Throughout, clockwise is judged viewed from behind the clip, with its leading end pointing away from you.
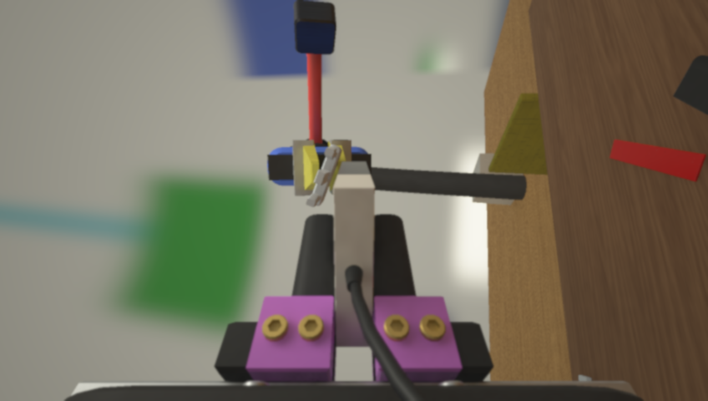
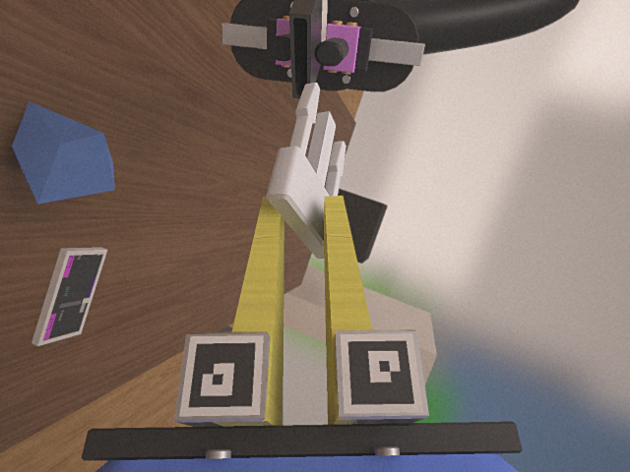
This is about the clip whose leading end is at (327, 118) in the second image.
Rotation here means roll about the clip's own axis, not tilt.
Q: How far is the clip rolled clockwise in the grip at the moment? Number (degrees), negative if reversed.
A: -22
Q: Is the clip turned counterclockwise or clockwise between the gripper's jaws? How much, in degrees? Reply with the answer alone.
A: Counterclockwise, 22°
